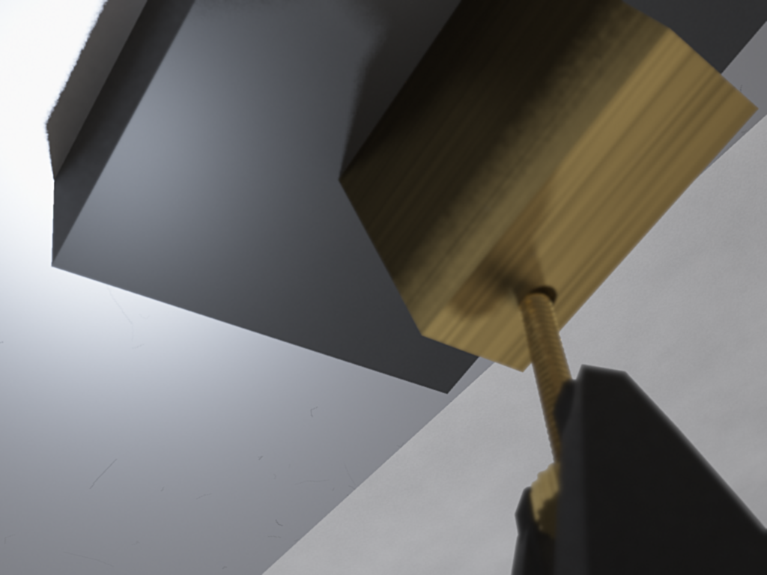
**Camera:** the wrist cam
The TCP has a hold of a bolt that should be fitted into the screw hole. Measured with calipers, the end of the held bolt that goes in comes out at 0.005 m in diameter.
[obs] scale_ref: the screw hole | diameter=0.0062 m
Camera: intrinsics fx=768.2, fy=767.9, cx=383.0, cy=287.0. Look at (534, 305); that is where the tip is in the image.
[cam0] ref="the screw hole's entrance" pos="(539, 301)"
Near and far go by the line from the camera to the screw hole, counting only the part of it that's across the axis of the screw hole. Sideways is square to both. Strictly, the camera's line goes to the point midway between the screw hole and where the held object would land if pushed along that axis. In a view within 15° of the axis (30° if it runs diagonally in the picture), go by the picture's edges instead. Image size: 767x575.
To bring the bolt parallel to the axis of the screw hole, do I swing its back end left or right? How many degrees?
Right, 14.4°
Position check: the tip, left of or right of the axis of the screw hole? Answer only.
Left
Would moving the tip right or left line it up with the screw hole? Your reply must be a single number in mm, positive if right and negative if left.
0.9
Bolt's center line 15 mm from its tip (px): (552, 374)
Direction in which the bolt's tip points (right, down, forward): [-0.01, -0.62, 0.78]
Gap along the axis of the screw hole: 0.8 mm
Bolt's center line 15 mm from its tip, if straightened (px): (583, 371)
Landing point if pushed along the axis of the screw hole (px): (532, 302)
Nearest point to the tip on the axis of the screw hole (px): (541, 304)
